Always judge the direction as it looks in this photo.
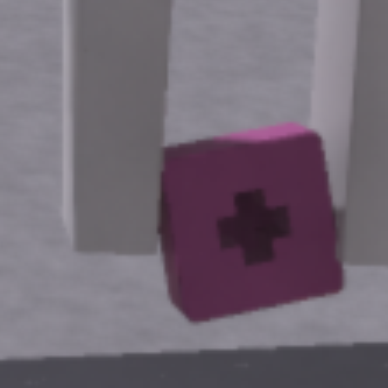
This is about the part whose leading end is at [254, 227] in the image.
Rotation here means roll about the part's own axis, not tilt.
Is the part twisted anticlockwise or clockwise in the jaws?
anticlockwise
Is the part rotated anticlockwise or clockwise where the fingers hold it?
anticlockwise
